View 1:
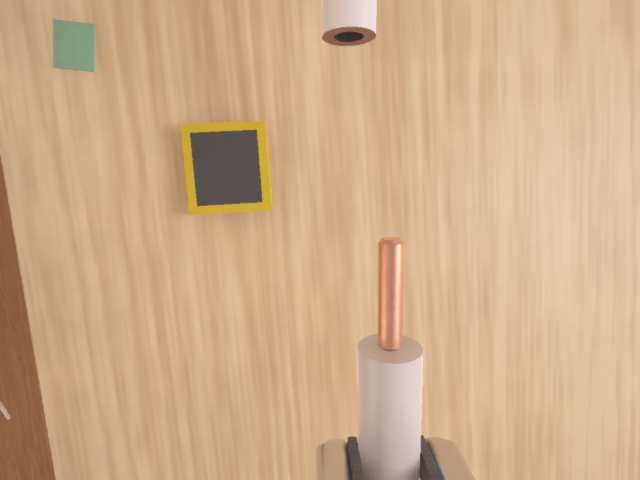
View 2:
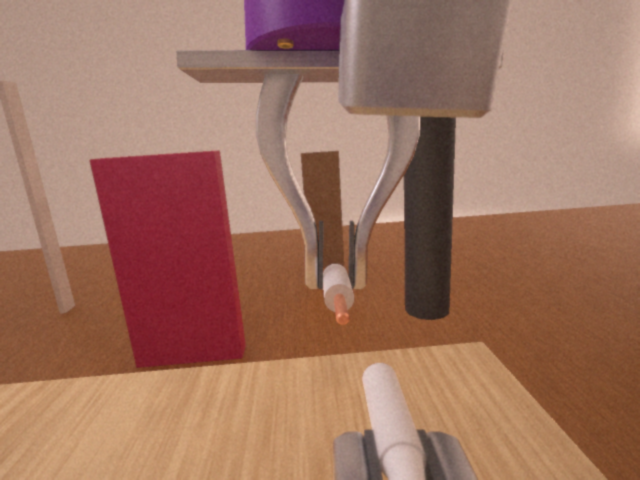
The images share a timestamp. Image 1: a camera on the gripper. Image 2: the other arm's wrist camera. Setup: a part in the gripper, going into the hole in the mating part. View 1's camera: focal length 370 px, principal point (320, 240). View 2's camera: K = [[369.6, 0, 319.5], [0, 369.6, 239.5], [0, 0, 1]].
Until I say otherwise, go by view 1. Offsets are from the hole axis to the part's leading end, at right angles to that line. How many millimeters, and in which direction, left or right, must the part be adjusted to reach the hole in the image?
6.6 mm, left
